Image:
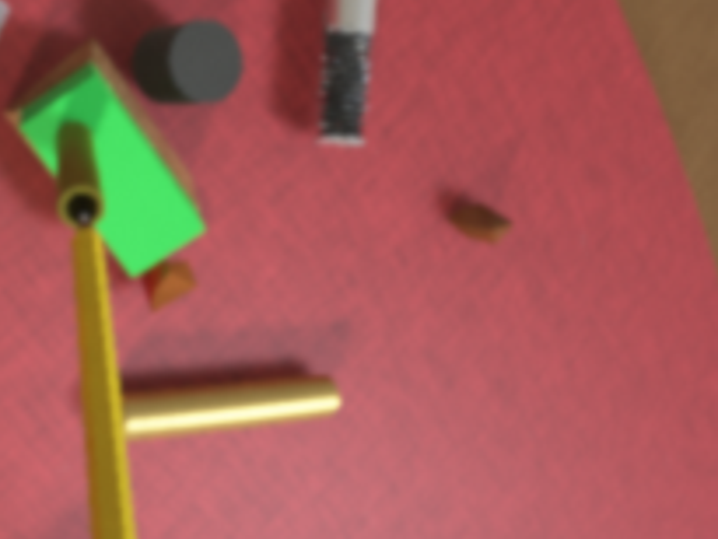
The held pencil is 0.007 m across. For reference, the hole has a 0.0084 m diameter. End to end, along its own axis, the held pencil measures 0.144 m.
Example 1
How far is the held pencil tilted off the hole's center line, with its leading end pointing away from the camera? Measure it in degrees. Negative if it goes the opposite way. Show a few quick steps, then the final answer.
If it were straight, the held pencil would be seen about 21° from end-on
It's seen about 31° from end-on
Its tail end leans 31 - 21 = 10° away from the camera, so its leading end points towards the camera
Answer: -10
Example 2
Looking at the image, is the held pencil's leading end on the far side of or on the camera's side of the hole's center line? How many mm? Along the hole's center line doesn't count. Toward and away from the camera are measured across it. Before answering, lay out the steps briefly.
Leading end at x=83, y=215, hole at x=81, y=208
Gap along the axis ≈ 9.2 mm
Pushed straight in, it lands at x=82, y=202
Its miss has a component of 5.8 px towards the camera
Scale that way ≈ 3.84 px/mm
Offset = 5.8 / 3.84 = 1.5 mm
Answer: Camera's side, 1.5 mm
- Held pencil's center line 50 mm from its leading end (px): x=96, y=350
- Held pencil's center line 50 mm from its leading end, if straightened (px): x=95, y=312
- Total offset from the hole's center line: 1.5 mm
